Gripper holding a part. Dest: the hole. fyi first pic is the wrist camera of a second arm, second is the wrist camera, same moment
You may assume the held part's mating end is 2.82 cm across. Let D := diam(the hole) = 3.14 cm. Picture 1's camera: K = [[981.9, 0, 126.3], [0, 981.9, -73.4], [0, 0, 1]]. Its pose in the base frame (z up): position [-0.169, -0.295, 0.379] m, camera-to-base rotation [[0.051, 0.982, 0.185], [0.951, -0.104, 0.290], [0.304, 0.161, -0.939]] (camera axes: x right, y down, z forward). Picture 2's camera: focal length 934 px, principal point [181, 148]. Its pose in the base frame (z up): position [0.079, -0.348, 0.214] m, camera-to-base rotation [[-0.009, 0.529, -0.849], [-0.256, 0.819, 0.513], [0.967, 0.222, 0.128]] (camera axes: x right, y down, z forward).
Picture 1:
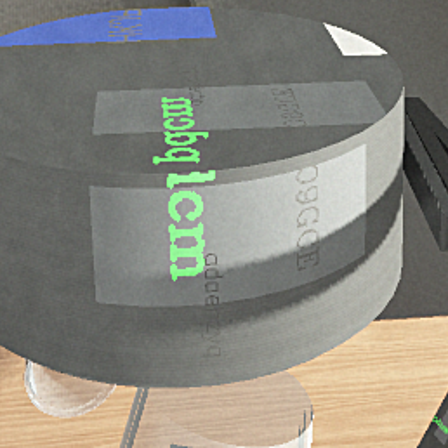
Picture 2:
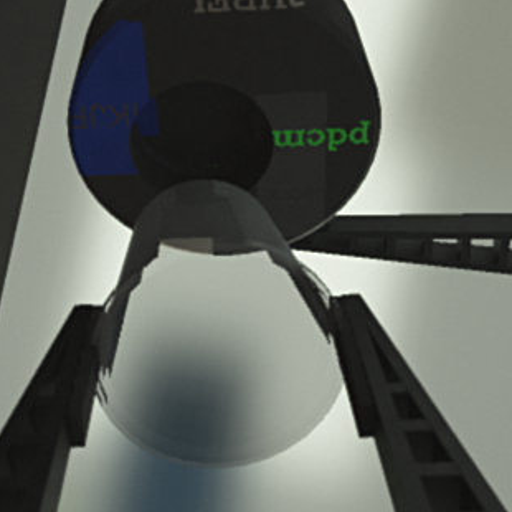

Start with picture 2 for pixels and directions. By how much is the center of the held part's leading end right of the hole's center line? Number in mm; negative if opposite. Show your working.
Leading end at [203, 247], hole at [201, 145]
Gap along the axis ≈ 28.2 mm
Pushed straight in, it lands at [203, 168]
Its miss has a component of 2.4 px right
Scale that way ≈ 4.59 px/mm
Offset = 2.4 / 4.59 = 0.5 mm
So: 0.5

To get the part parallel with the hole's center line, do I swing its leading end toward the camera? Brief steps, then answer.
Leading end at [203, 247]
30 mm back along its center line: [214, 327]
If it were straight, that would be at [202, 357]
The difference has a component of 27.9 px toward the camera
At about 4.49 px/mm, that's 27.9 / 4.49 = 6.2 mm
Its rear end leans asin(6.2 / 30) = 12° that way, so its leading end points away from the camera
So: yes

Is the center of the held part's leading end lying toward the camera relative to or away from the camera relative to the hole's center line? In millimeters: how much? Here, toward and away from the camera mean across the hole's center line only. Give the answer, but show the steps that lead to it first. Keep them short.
Picture 2: leading end at [203, 247], hole at [201, 145]
Picture 1: leading end at [227, 390], hole at [185, 232]
Let g be the gap along the axis, d the offset away from picture 2's camera, and s the offset to the right in picture 2
s ≈ 0.5 mm
In picture 2 it looks 19.7 mm out along the axis: 0.52 g + 0.85 d = 19.7
In picture 1 it looks 24.7 mm out along the axis: 0.88 g - 0.04 d + 0.48 s = 24.7
Solving: g = 28.1 mm, d = 6.0 mm
So: away, 6.0 mm
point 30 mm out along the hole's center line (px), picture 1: [191, 400]
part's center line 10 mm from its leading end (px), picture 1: [216, 446]
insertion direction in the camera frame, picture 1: [-0.05, -0.98, -0.20]
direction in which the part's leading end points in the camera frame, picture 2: [-0.04, -0.34, 0.94]
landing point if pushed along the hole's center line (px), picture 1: [222, 231]

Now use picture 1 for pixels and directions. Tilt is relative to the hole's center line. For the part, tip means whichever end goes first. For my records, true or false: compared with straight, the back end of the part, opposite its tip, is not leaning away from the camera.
True

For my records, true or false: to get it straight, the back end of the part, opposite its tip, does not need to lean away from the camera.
False
